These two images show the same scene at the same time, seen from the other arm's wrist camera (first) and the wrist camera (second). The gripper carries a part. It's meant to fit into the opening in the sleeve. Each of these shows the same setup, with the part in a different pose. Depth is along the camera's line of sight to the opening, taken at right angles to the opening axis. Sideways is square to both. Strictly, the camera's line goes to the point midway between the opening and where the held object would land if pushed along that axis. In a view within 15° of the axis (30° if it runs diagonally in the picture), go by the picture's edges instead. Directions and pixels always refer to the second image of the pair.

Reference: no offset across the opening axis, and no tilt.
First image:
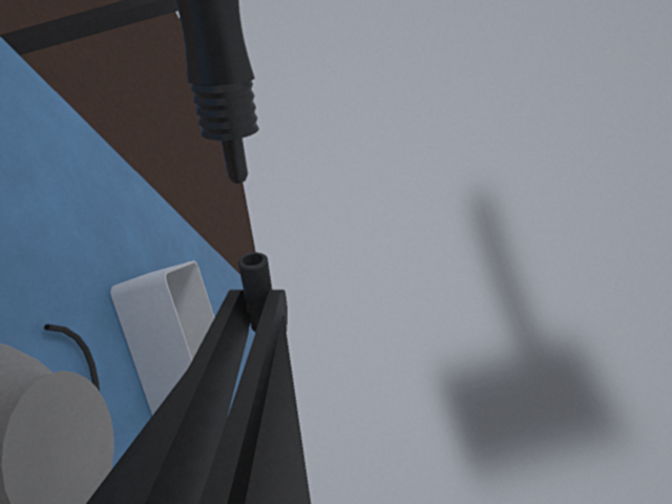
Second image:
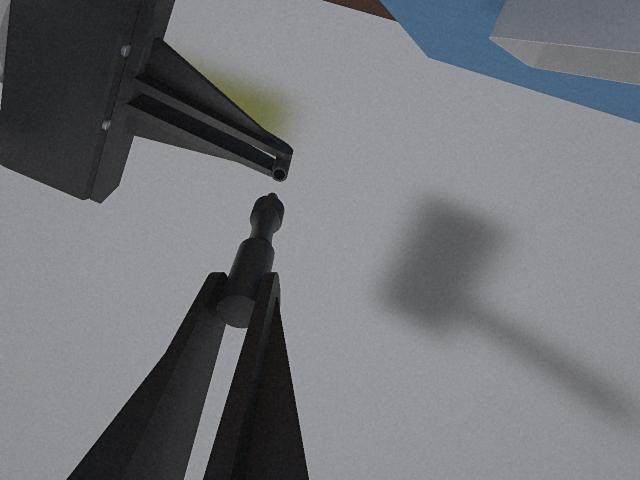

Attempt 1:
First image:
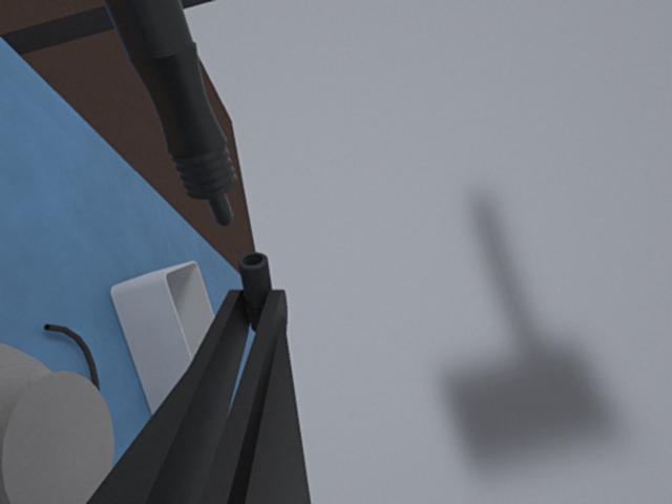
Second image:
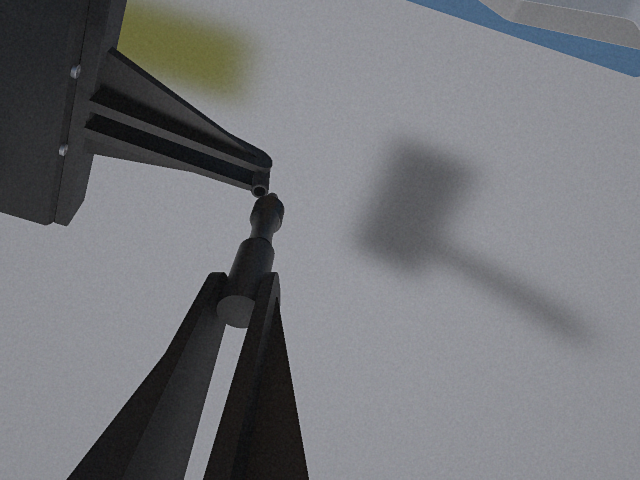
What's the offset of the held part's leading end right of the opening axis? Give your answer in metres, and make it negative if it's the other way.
0.006
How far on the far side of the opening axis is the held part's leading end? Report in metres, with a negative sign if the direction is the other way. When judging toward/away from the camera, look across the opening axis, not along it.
-0.005
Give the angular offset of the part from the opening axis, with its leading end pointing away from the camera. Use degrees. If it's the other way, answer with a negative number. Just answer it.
7
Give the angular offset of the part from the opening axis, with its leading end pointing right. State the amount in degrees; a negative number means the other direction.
6
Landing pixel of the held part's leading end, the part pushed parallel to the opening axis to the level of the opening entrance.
(273,184)

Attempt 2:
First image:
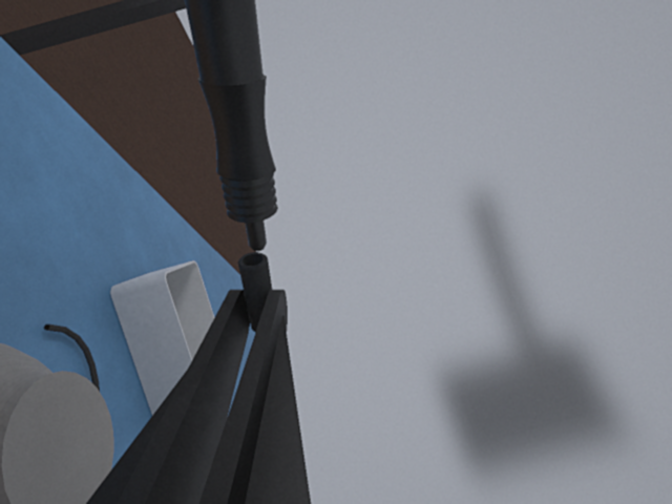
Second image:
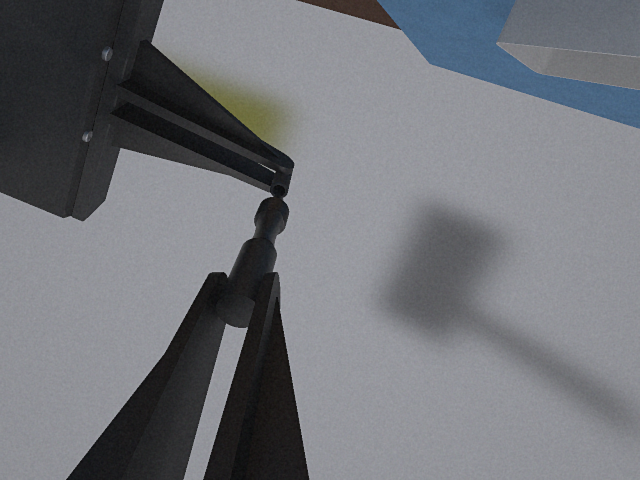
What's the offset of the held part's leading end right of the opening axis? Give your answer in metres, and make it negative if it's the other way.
0.001
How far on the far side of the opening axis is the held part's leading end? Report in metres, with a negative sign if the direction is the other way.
0.002
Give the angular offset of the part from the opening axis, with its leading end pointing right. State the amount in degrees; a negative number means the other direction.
2
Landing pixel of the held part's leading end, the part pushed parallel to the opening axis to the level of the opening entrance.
(279,195)

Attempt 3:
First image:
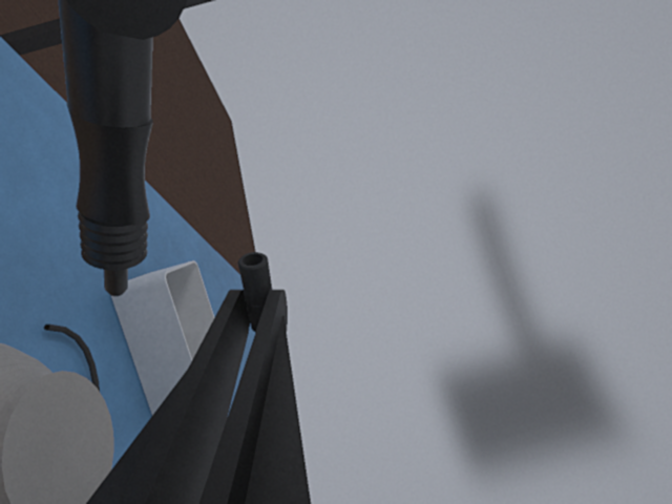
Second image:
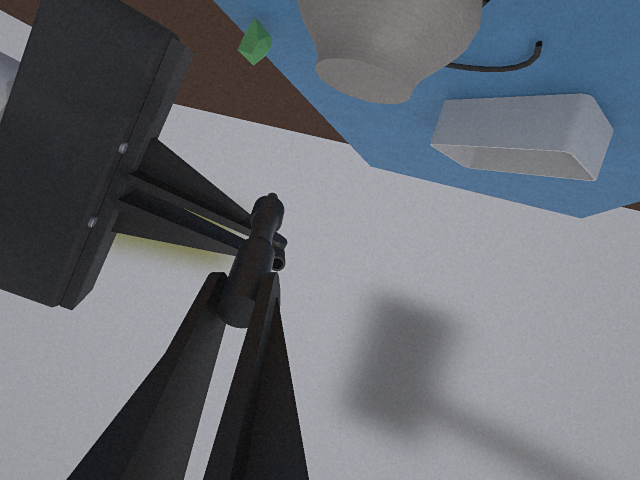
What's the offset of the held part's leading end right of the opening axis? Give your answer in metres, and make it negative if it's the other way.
-0.002
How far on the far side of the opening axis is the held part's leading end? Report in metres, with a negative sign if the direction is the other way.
-0.032
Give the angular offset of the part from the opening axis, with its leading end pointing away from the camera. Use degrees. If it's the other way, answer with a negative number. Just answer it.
-16
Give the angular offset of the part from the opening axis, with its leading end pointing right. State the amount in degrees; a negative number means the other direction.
7
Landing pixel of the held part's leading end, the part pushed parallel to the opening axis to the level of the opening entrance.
(273,194)

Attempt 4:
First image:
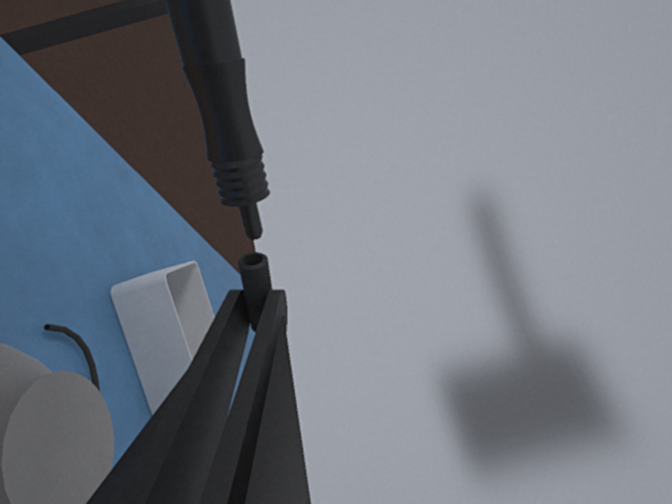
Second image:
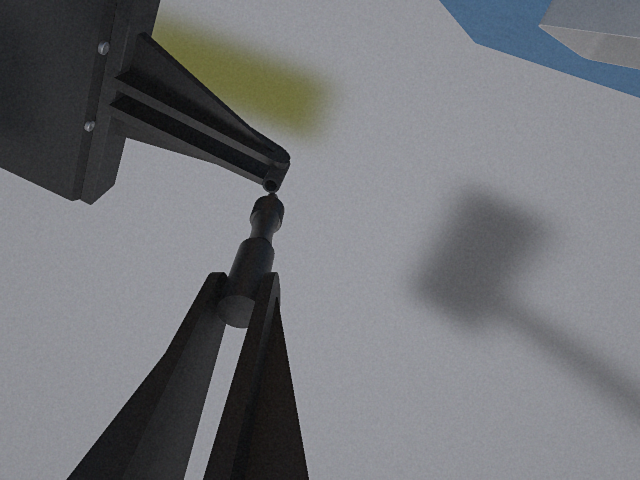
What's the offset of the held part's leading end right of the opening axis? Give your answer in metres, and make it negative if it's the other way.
0.003
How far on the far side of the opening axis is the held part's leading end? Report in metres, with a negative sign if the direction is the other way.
0.001
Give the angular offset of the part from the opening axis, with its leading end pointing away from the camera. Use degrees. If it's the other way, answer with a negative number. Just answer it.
5
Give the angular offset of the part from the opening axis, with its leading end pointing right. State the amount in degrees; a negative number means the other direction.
-4
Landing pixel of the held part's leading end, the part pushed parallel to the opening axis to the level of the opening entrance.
(275,190)

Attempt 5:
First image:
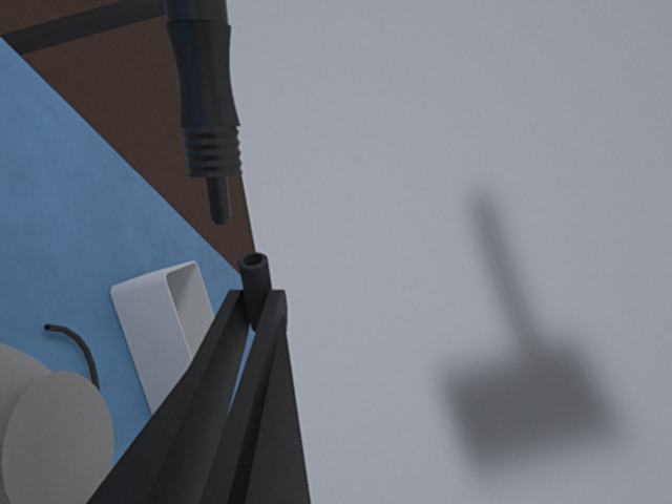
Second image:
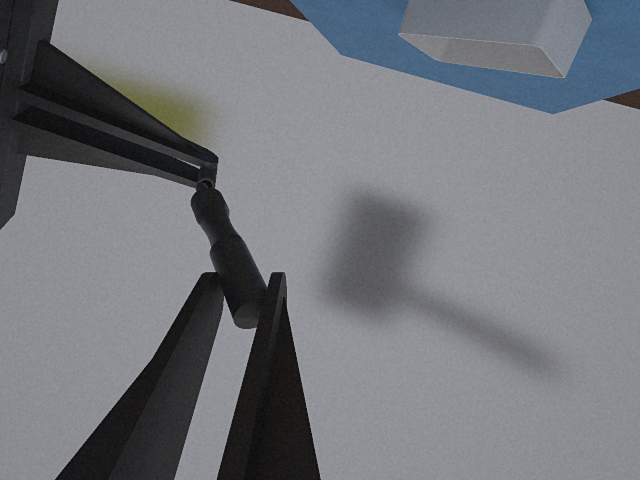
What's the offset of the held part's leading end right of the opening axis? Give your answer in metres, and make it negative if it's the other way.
-0.002
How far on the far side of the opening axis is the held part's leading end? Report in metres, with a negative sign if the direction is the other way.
-0.005
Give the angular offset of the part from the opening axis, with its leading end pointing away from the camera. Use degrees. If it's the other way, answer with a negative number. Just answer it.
-3
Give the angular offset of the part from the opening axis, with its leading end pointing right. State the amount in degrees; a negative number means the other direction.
-17
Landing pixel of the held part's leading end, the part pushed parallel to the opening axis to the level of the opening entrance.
(203,173)
